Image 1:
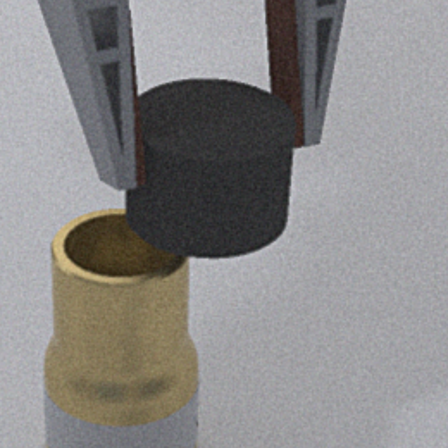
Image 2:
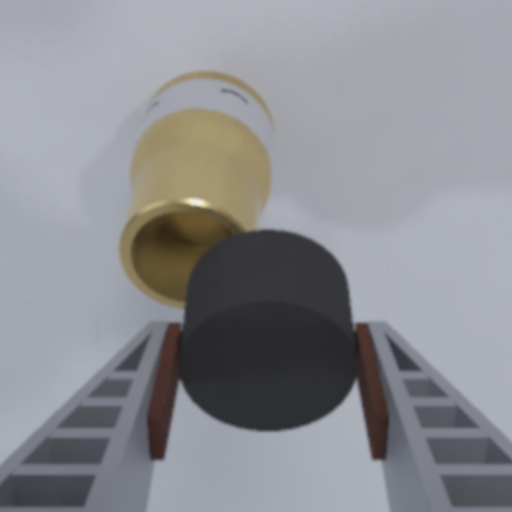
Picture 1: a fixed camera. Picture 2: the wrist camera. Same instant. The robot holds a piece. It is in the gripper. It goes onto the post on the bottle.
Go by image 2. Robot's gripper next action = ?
Swing the piece's tail end 2° left, pivoting on its leading end. Shift the piece 14.6 mm left and 2.4 mm closer to the camera. Then push it straight on.
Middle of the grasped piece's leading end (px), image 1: x=206, y=214
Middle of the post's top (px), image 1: x=120, y=244
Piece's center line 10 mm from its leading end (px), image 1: x=209, y=164
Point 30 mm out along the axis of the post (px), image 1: x=119, y=90
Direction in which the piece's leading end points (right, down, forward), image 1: [-0.05, 0.83, 0.56]
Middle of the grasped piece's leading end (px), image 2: x=268, y=295
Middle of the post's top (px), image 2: x=186, y=258
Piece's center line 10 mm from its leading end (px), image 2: x=268, y=333
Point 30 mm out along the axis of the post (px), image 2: x=164, y=380
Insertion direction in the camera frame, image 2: [0.04, -0.66, 0.75]
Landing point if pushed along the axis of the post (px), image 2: x=269, y=279
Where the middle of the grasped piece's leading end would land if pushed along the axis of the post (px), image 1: x=205, y=236

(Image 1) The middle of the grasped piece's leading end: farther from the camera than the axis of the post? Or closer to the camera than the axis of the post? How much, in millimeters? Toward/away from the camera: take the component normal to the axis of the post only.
2.8 mm farther

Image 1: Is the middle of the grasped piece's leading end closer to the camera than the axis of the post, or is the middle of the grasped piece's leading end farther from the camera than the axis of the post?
Farther
